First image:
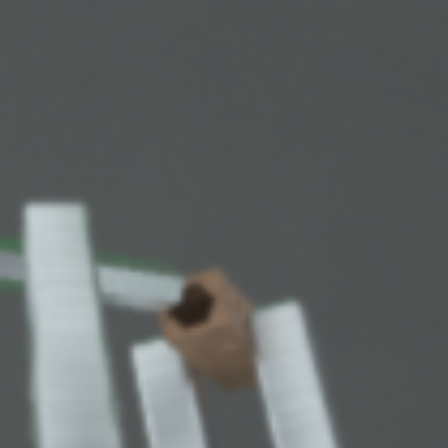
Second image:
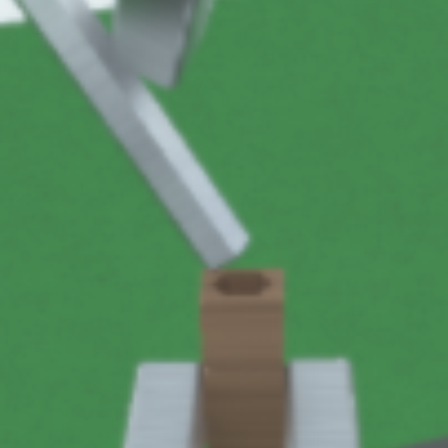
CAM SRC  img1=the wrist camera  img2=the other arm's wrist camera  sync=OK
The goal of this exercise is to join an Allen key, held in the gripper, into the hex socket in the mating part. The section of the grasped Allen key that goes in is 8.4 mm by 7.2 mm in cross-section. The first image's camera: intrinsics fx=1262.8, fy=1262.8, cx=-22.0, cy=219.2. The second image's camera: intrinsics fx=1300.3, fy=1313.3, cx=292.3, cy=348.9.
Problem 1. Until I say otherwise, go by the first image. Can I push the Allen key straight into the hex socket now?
Not yet. Swing the Allen key's tail end 31° right and 4° toward the top of the picture, pivoting on its tip. Shift the Allen key 2.6 mm right and 2.6 mm toward the bottom of the picture. Then push it straight in.
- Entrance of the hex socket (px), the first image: (190, 305)
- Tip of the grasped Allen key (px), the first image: (170, 287)
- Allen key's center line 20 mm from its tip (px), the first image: (80, 274)
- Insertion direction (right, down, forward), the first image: [0.44, 0.33, 0.83]
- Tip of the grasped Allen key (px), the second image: (227, 255)
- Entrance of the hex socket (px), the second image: (241, 283)
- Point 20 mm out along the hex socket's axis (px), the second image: (237, 153)
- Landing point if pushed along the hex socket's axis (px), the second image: (227, 274)
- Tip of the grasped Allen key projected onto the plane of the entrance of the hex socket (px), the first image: (175, 293)

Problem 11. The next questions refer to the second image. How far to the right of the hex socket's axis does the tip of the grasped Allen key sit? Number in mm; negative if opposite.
-2.0

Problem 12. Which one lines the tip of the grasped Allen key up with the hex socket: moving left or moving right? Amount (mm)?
2.0 mm right
